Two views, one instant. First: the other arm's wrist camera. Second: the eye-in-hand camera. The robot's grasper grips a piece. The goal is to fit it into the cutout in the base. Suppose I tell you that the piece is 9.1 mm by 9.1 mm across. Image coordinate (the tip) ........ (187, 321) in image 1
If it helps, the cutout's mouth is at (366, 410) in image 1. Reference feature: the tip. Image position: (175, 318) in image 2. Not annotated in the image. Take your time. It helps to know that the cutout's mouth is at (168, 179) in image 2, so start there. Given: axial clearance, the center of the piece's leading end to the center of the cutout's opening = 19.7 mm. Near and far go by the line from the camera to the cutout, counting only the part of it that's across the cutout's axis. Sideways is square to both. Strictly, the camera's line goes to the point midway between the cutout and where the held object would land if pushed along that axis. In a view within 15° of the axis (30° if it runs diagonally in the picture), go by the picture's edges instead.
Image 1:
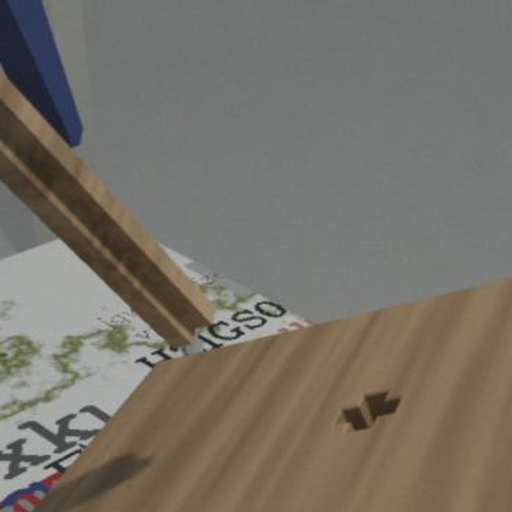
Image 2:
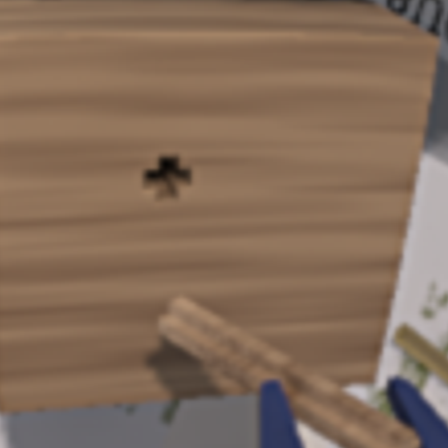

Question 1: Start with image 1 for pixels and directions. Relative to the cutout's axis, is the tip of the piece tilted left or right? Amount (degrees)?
Right, 11 degrees
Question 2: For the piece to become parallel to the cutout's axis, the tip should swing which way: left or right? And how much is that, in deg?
Left, 11 degrees
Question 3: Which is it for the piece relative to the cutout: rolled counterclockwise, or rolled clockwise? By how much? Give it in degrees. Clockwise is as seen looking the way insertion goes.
Counterclockwise, 2 degrees
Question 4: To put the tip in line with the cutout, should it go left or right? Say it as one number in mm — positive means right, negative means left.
17.7
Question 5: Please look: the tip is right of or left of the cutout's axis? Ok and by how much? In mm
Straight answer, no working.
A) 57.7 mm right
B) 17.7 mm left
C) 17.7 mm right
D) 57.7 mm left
B
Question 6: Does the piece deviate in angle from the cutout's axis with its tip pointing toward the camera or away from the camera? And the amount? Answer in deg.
Away, 24 degrees
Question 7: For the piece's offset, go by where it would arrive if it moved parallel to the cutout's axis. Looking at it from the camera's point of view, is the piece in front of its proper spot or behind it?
behind
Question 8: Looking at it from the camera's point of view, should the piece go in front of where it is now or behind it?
front
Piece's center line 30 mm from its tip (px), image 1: (57, 186)
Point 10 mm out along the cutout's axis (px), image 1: (340, 354)
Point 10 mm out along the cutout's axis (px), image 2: (181, 198)
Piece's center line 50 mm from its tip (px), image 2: (362, 431)
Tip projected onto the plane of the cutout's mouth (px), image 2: (152, 273)
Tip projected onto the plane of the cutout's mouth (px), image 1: (245, 428)
